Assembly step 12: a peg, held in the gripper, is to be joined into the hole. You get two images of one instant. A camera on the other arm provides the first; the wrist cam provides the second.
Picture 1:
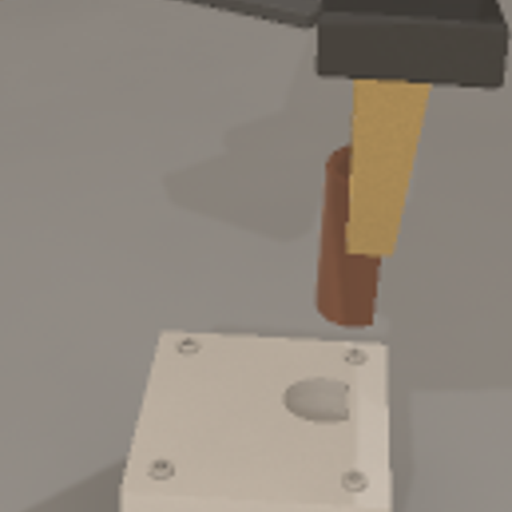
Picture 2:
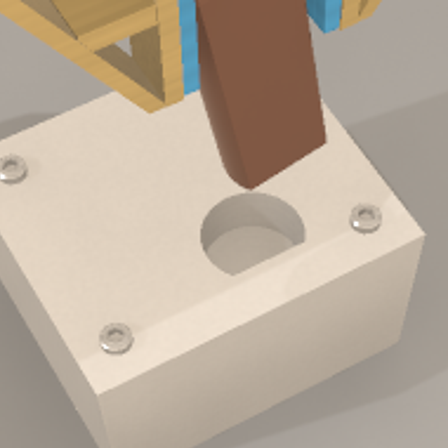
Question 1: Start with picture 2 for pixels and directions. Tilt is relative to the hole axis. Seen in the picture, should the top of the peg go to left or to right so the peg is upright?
right
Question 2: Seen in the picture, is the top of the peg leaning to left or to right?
left
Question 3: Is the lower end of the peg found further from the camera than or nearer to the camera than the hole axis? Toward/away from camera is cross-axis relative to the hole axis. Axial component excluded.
Nearer
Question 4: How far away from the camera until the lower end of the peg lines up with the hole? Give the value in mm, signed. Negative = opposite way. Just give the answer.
+2.7
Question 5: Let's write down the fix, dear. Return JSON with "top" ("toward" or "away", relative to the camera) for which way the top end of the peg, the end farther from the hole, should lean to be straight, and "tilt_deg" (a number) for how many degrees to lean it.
{"top": "away", "tilt_deg": 6}
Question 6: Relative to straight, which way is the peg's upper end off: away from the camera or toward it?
Its upper end is off toward the camera.
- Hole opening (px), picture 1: [323, 399]
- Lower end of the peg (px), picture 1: [351, 305]
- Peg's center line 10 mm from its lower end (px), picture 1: [356, 257]
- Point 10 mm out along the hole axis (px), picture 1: [326, 348]
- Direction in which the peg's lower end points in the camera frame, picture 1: [-0.11, 0.64, 0.76]
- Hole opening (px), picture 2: [252, 234]
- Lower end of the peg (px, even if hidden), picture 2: [274, 149]
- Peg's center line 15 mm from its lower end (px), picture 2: [251, 51]
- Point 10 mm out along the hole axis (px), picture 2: [253, 179]
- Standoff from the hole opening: 17.9 mm
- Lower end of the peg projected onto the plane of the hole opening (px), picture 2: [270, 252]
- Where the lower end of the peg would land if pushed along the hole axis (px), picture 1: [343, 399]
